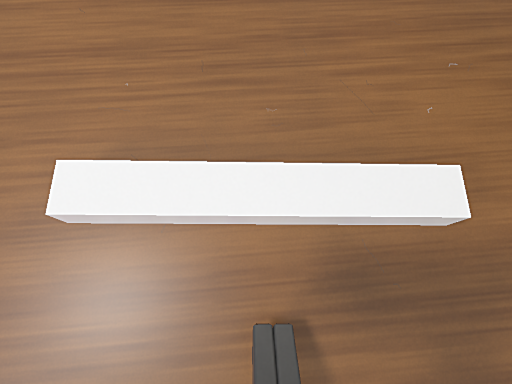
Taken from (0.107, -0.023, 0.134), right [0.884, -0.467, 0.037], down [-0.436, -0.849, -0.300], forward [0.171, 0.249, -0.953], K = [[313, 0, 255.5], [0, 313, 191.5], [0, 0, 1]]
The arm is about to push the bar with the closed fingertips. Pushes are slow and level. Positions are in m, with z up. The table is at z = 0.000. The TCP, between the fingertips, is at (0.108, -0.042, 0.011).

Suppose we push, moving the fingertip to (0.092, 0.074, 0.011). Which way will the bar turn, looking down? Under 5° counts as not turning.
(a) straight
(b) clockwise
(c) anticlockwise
b

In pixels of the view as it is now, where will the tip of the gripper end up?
(114, 103)

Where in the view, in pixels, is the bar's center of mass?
(262, 194)

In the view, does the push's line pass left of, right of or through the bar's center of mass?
Left of it

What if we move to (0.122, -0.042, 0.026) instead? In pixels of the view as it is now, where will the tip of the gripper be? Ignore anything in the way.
(313, 321)

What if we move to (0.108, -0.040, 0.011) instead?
(269, 332)

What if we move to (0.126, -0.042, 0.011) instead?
(313, 311)
